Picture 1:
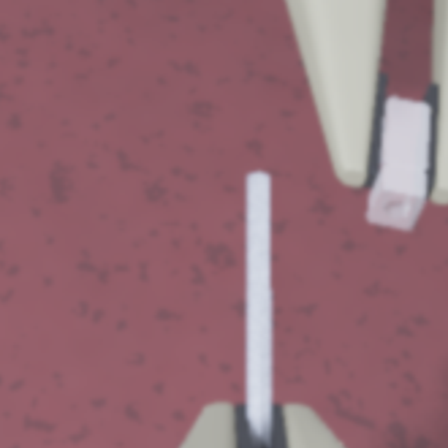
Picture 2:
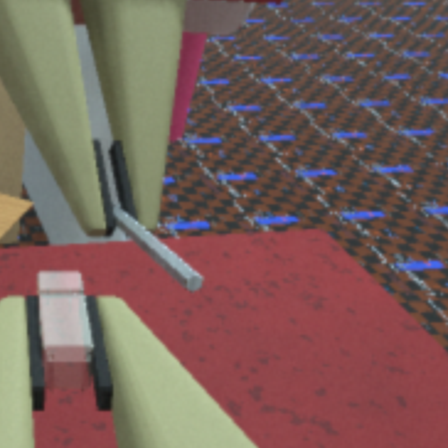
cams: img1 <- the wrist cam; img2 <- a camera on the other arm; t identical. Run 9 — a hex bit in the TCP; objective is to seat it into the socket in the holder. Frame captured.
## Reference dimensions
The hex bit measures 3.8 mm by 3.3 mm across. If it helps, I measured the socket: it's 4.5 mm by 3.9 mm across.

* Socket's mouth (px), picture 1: (395, 210)
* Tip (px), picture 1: (258, 178)
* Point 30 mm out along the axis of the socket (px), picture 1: (385, 355)
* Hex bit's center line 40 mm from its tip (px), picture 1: (259, 401)
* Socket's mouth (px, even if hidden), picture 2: (58, 292)
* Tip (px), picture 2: (194, 283)
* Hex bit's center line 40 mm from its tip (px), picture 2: (124, 221)
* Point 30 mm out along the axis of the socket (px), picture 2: (49, 218)
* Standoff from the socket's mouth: 1 mm
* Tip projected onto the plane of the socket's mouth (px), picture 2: (194, 285)
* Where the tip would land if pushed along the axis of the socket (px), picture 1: (258, 175)
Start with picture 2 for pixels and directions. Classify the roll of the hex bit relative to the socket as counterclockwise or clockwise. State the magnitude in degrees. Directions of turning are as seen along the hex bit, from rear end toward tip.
Hard to tell from this view: probably between 22° clockwise and 10° counterclockwise. I'd look again from closer, or from another side.
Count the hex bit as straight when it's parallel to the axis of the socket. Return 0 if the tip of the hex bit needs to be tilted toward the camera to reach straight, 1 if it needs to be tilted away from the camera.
1
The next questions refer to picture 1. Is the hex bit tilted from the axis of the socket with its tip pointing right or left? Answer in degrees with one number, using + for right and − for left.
-8
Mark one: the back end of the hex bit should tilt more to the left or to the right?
left
